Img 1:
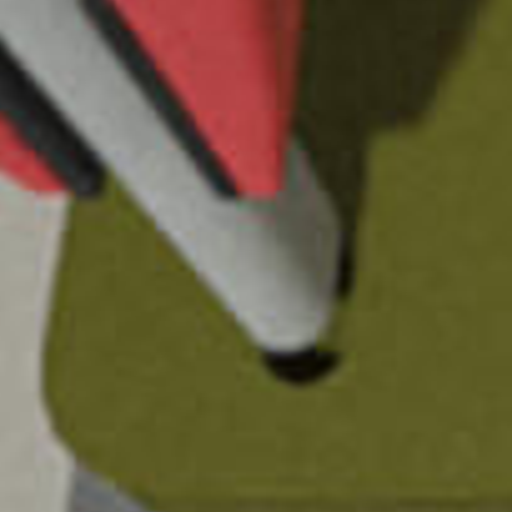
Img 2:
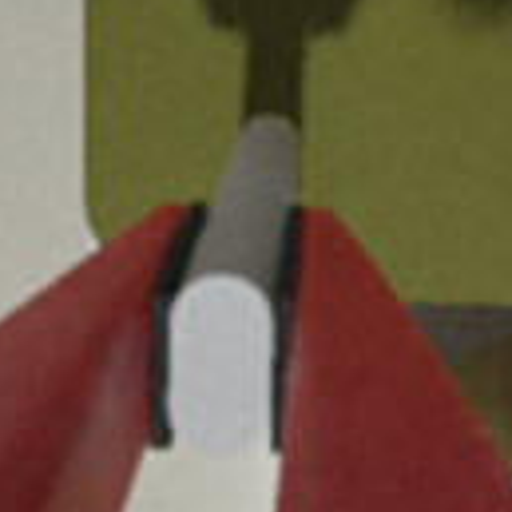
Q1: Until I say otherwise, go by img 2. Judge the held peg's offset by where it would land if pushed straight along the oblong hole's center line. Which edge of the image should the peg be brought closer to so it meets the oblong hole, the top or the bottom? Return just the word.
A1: bottom
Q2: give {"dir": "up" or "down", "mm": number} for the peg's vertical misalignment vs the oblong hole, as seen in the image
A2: {"dir": "up", "mm": 1.0}
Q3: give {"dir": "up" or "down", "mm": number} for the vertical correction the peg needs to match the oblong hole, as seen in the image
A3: {"dir": "down", "mm": 1.0}
